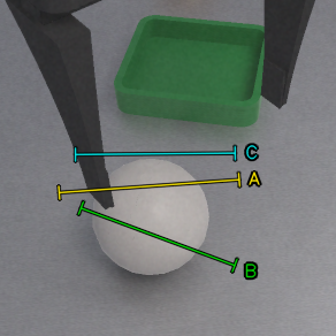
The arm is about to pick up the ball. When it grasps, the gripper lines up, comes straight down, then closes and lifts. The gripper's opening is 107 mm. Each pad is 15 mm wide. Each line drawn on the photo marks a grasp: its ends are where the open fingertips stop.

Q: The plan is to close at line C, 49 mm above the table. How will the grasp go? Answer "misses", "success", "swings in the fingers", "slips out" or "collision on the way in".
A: misses
